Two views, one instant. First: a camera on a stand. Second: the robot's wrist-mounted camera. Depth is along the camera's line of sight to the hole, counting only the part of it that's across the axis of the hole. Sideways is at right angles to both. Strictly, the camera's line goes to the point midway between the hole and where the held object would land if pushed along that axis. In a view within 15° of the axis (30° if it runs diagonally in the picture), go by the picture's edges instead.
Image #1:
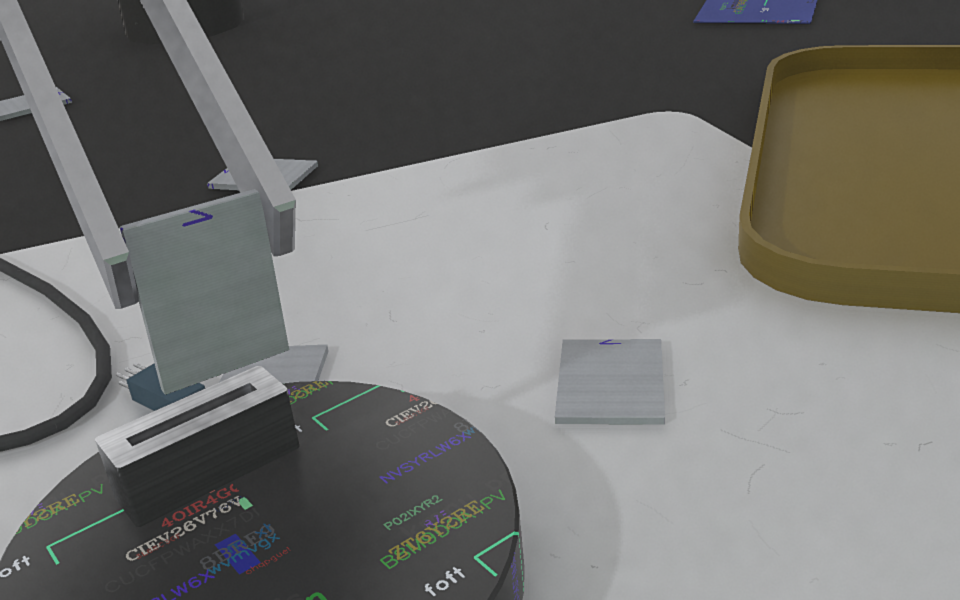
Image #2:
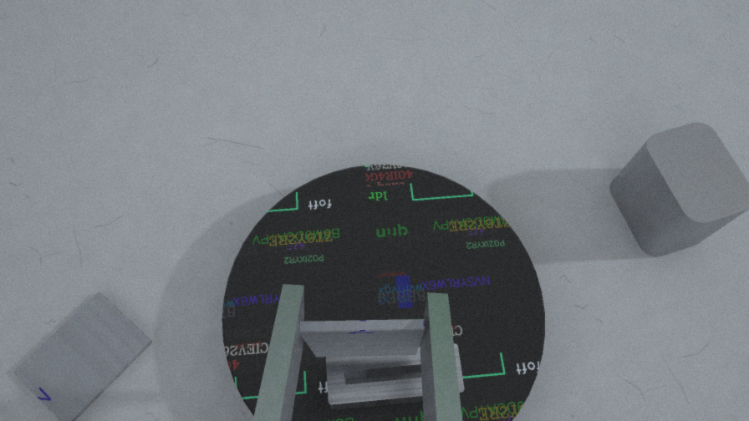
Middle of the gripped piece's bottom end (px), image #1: (227, 370)
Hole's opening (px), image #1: (193, 413)
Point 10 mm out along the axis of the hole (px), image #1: (180, 369)
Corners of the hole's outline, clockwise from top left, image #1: (125, 438), (249, 382), (257, 389), (132, 446)
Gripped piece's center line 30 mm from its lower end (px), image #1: (193, 219)
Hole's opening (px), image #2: (394, 373)
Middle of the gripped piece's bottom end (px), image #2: (366, 351)
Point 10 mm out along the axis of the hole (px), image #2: (396, 366)
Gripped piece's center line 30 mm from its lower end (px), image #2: (361, 327)
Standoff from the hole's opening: 8.6 mm
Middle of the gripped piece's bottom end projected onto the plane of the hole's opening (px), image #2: (365, 358)
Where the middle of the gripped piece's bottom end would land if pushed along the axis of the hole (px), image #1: (236, 408)
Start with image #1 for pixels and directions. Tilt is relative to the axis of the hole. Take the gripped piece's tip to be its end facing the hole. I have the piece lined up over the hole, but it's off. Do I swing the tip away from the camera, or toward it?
Away from the camera.
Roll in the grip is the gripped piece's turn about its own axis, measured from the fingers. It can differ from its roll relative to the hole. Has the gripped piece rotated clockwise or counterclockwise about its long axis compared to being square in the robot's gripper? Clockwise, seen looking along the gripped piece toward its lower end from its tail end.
Counterclockwise
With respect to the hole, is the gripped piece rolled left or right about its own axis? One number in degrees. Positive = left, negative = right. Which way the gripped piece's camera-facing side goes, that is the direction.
4.4
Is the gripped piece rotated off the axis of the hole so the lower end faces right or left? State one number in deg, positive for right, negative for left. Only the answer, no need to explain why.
-1.5
